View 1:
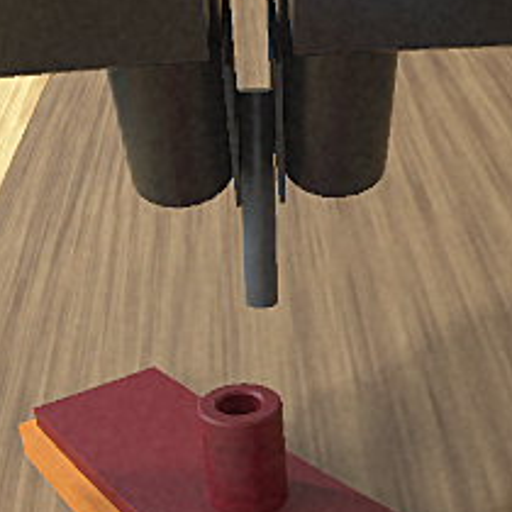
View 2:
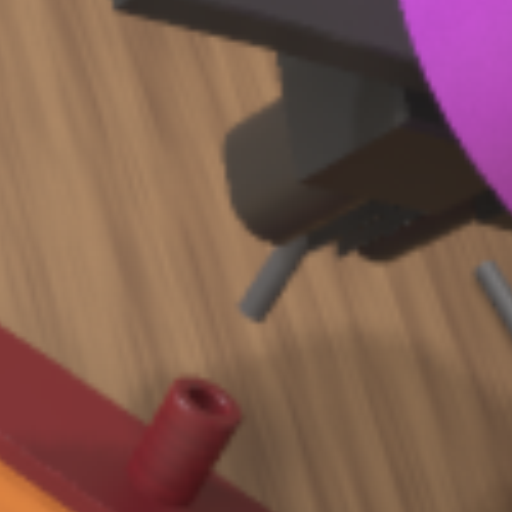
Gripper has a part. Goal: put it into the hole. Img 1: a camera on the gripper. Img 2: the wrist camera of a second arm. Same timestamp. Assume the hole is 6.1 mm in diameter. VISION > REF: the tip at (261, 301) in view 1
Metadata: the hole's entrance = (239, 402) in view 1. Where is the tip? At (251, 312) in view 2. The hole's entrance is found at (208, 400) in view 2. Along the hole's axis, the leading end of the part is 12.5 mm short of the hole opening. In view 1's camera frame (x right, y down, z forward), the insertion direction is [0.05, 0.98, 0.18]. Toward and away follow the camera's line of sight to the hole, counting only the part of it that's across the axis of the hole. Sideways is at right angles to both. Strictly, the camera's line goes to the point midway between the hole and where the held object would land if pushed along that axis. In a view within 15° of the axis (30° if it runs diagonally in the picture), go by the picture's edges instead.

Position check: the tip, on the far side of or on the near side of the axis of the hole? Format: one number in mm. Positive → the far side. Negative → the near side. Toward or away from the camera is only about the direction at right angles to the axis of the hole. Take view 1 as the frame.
6
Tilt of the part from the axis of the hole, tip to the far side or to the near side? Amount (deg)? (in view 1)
far side, 1 degree
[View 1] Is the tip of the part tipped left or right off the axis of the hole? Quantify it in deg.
left, 2 degrees
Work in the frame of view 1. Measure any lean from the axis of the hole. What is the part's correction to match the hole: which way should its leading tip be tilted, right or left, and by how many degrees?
Right, 2 degrees
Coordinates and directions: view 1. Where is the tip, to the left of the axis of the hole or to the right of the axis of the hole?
right
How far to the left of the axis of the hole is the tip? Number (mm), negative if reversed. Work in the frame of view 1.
-4
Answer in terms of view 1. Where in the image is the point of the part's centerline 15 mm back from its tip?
(258, 196)
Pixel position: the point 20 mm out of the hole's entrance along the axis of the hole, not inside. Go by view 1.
(226, 266)
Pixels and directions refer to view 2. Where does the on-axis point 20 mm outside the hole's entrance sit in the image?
(271, 292)
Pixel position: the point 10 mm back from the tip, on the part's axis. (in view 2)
(284, 260)
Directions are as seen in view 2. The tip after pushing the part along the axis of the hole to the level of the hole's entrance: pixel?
(213, 377)
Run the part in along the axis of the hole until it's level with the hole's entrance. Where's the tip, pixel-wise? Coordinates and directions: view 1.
(267, 380)
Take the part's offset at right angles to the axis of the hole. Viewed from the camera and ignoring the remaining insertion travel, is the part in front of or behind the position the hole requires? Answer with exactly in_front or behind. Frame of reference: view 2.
behind
